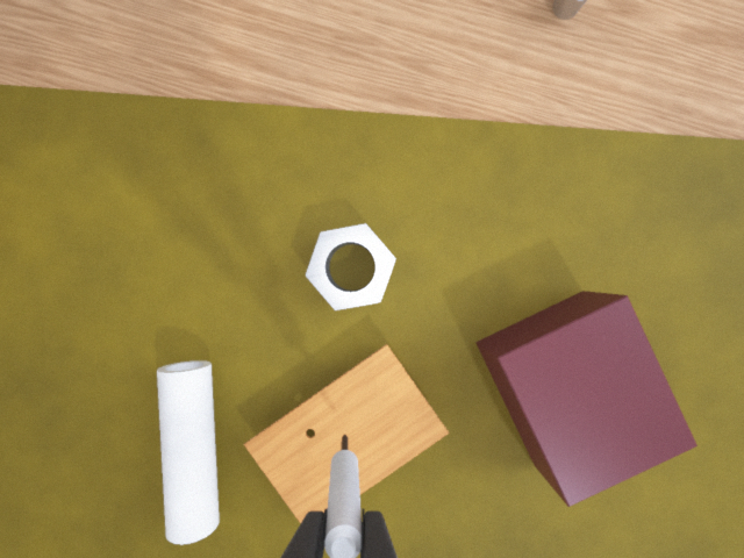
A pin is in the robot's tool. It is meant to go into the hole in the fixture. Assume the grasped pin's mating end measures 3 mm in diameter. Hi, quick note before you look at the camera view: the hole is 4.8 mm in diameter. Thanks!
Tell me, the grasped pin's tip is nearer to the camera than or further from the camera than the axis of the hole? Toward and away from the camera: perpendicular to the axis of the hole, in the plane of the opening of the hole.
nearer
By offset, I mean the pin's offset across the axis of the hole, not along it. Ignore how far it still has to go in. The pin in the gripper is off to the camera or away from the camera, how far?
To the camera, 8.3 mm.
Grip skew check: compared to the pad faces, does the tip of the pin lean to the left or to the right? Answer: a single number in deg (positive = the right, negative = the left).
-4
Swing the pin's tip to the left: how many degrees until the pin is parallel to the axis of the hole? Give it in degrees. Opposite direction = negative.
-4
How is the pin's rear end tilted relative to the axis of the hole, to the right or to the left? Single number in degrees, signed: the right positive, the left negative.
+4
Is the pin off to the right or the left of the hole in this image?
The right
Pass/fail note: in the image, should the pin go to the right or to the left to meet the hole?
To the left
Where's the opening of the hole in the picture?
(310, 433)
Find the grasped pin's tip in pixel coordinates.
(344, 434)
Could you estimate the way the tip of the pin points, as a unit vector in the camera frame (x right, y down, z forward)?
[-0.06, -0.02, 1.00]
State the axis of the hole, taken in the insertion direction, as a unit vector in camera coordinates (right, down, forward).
[0.00, -0.02, 1.00]
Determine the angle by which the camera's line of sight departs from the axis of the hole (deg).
24°
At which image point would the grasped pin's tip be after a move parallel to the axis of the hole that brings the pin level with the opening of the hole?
(346, 426)
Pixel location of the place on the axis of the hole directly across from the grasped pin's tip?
(306, 442)
